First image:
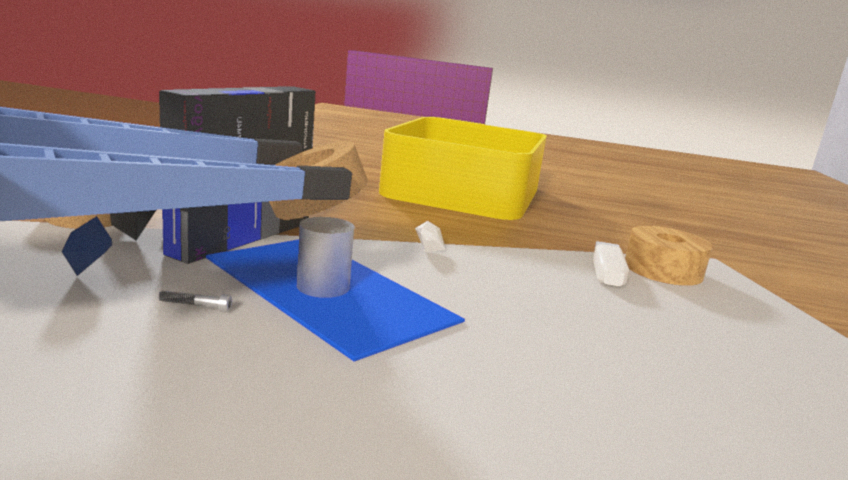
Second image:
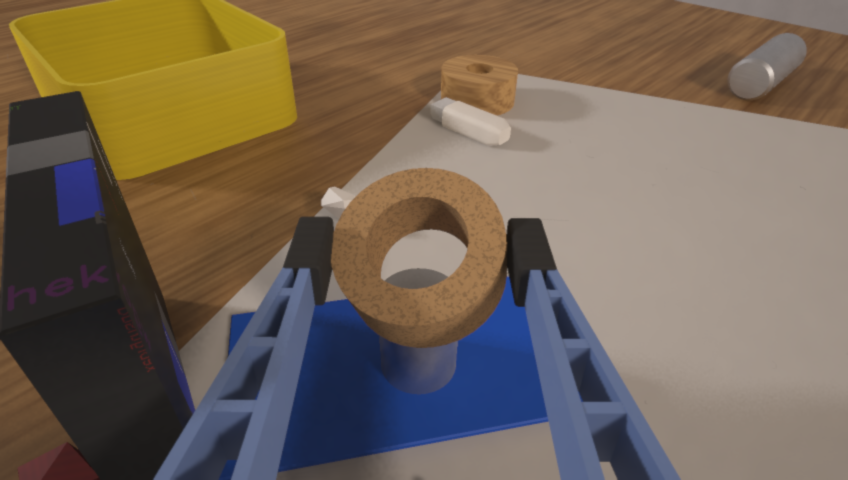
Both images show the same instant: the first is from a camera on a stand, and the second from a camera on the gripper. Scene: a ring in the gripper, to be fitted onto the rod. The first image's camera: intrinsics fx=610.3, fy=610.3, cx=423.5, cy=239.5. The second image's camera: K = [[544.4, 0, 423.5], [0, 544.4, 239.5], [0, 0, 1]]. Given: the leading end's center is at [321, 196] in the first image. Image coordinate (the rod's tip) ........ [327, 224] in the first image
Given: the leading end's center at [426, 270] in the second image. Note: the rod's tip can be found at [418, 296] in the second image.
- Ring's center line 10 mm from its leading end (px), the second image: [421, 254]
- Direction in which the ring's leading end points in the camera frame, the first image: [0.31, 0.87, 0.38]
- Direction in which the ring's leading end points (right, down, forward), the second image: [0.15, 0.47, 0.87]
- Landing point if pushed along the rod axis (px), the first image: [320, 227]

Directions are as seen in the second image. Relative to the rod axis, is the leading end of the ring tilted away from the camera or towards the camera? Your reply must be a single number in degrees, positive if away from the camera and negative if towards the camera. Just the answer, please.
23.2

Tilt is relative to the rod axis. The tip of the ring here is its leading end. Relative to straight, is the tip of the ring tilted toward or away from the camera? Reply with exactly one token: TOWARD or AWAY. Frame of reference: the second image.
AWAY
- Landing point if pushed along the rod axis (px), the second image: [426, 306]
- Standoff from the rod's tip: 14 mm
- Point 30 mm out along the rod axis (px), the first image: [331, 162]
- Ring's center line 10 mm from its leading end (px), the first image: [313, 177]

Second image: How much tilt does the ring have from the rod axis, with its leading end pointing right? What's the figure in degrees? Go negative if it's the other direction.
8.8

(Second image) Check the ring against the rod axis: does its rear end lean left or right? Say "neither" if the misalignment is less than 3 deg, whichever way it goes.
Left
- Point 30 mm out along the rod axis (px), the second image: [419, 216]

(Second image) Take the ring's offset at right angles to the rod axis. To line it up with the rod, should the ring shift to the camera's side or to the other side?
the other side

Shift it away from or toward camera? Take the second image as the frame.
Away
